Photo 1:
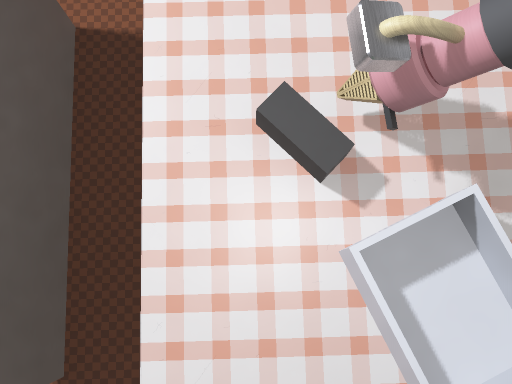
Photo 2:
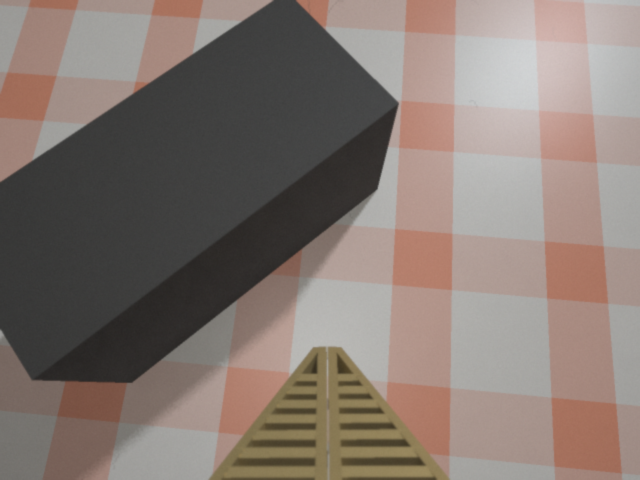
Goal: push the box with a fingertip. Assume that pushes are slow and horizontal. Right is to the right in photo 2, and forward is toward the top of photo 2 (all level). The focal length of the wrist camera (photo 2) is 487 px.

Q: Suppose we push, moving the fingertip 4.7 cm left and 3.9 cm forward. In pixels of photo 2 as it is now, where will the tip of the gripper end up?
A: (138, 209)

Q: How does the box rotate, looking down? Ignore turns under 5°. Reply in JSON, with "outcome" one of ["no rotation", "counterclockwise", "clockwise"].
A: {"outcome": "clockwise"}
